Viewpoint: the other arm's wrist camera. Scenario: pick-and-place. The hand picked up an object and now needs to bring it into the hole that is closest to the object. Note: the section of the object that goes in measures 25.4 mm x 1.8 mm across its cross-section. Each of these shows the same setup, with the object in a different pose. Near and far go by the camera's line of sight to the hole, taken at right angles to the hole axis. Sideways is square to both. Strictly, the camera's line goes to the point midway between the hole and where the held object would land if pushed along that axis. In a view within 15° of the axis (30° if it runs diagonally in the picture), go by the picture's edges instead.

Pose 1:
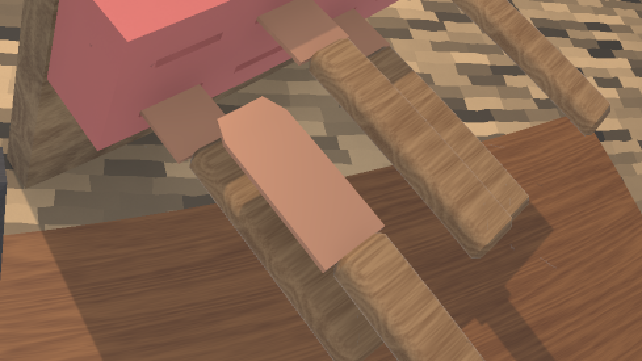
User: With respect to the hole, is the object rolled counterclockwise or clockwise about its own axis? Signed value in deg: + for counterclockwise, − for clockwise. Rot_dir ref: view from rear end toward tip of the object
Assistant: 0
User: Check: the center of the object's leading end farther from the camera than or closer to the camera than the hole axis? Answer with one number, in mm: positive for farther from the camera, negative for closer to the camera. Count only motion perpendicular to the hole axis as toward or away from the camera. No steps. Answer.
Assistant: 0.0
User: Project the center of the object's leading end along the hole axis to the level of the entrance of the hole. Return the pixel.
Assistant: (189, 49)
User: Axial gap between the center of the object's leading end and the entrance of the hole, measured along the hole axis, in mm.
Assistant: 25.9 mm

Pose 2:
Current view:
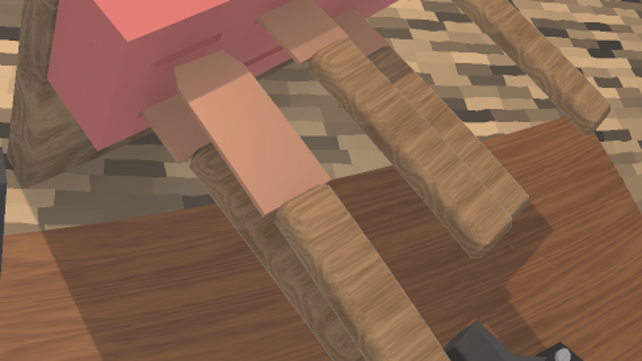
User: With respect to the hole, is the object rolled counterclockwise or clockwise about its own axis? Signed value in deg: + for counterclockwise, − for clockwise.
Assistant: 0
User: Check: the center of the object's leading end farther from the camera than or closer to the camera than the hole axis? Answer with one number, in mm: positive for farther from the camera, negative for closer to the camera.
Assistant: 0.3
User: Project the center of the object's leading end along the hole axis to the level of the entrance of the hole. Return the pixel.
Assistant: (189, 50)
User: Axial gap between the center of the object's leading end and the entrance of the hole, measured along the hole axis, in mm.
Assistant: 4.3 mm

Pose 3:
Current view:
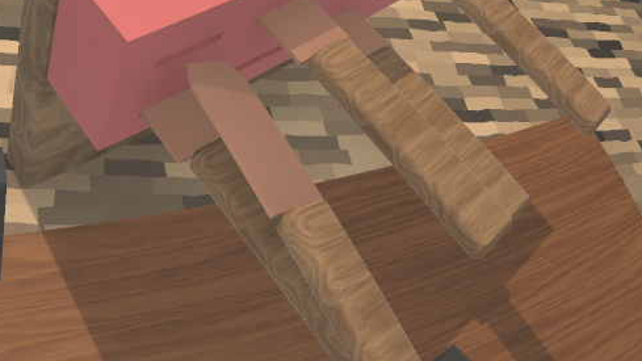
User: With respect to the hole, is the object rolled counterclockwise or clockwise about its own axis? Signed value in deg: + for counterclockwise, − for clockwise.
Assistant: -21
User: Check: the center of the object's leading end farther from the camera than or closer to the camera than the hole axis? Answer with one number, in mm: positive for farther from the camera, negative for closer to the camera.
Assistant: 2.0
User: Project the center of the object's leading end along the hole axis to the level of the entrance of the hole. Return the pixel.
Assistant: (194, 49)
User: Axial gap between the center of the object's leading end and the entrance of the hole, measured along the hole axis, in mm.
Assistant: 6.3 mm

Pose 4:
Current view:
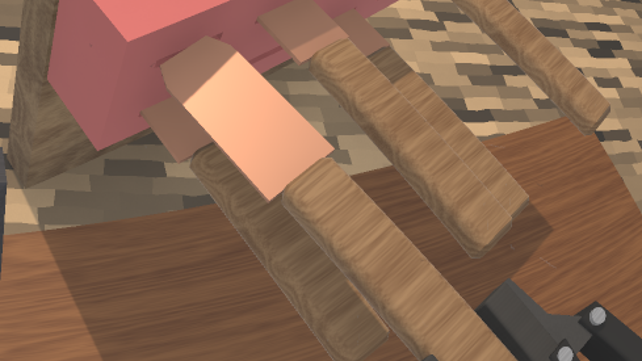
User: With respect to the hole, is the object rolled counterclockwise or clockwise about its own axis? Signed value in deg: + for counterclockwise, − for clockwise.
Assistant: 13
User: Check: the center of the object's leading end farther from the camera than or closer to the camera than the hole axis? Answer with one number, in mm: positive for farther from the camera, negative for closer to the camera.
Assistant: -3.6
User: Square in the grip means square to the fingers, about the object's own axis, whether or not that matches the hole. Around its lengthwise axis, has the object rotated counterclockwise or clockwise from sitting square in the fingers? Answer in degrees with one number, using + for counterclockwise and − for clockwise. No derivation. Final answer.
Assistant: -1
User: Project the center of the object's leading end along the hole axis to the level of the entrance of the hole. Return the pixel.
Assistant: (182, 49)
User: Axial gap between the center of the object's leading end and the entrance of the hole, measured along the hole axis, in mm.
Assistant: 0.6 mm

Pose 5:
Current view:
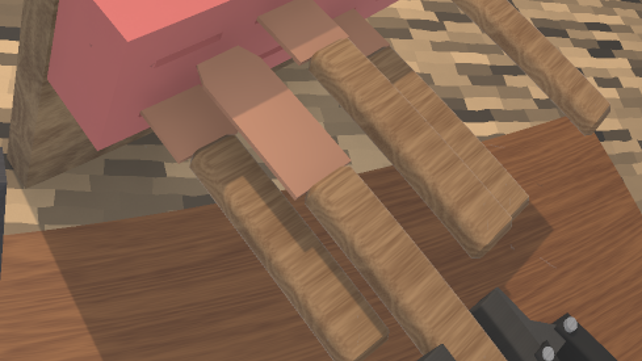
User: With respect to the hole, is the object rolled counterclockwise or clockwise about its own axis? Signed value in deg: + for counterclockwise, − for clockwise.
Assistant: 0
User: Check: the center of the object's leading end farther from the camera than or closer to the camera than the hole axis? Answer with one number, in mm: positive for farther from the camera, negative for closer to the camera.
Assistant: 14.3
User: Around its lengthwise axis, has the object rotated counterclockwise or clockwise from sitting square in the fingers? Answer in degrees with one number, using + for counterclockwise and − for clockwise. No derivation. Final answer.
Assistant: 0
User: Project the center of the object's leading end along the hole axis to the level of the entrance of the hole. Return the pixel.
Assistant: (214, 52)
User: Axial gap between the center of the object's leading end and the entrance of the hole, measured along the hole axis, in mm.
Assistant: 1.7 mm

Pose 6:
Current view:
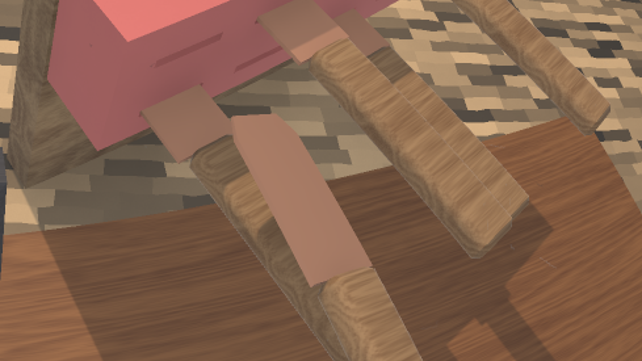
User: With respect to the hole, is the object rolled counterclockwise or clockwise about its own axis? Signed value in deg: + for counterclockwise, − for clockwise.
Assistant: -18
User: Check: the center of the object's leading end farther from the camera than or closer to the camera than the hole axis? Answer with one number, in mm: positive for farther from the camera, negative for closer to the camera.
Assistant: -2.1
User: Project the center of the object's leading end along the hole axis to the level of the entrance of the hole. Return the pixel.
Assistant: (192, 43)
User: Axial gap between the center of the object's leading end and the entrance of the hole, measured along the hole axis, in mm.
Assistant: 31.3 mm

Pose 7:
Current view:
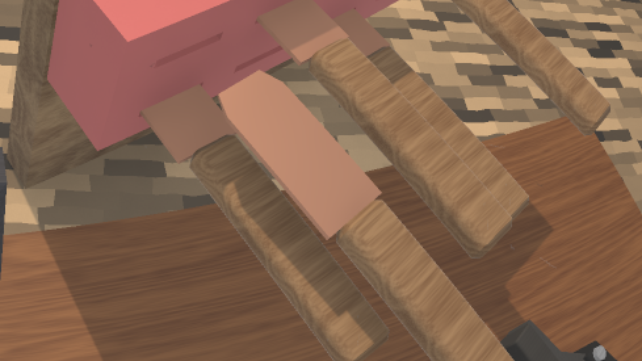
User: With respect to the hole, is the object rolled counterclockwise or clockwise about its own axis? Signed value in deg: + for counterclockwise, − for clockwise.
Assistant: 0
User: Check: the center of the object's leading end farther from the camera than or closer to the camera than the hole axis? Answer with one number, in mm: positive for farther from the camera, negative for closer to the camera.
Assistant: 4.2
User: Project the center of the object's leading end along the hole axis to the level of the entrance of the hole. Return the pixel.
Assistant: (204, 43)
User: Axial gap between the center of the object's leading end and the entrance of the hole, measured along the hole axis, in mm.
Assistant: 17.8 mm

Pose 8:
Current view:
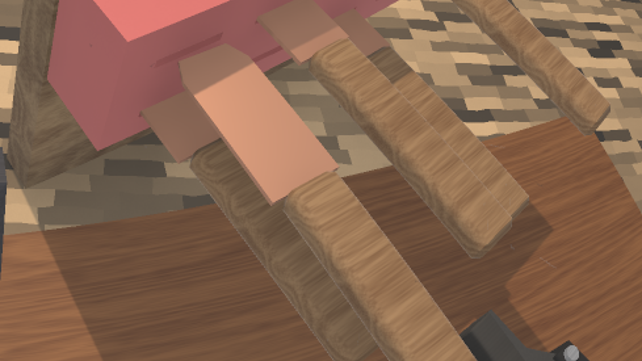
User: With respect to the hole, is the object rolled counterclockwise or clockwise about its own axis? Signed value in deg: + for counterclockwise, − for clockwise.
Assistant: 2
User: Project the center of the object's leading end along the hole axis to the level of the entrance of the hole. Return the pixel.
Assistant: (196, 46)
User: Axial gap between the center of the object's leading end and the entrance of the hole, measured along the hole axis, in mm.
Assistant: 3.2 mm
